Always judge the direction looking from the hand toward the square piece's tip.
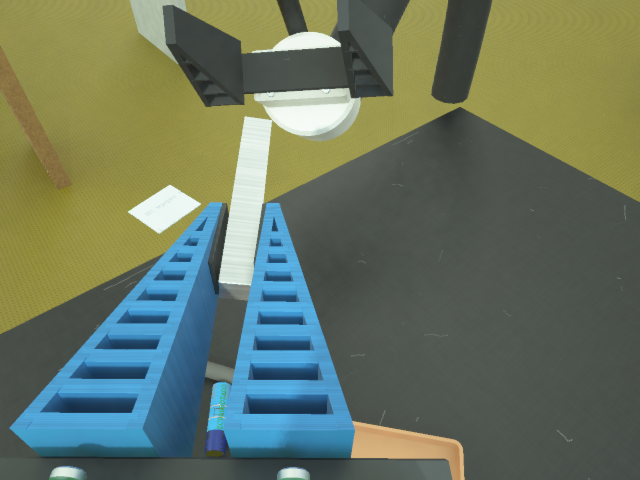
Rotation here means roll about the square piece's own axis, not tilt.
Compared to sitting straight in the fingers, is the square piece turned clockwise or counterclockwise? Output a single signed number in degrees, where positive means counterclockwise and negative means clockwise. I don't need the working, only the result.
-9

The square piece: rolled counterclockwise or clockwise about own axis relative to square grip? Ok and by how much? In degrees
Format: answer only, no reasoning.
Clockwise, 9°
